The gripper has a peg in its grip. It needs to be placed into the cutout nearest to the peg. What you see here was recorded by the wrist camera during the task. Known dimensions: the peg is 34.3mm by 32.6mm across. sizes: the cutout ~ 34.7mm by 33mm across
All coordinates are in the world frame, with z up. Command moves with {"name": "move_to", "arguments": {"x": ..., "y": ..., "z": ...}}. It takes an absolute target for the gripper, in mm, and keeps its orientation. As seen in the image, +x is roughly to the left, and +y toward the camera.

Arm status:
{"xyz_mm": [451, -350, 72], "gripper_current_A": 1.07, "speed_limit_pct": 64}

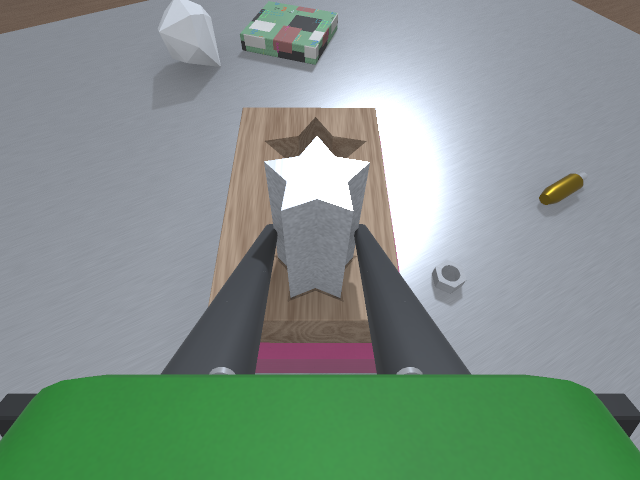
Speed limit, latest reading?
64%
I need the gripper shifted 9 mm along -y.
{"name": "move_to", "arguments": {"x": 451, "y": -359, "z": 72}}
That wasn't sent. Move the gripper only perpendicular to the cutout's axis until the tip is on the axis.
{"name": "move_to", "arguments": {"x": 451, "y": -350, "z": 72}}
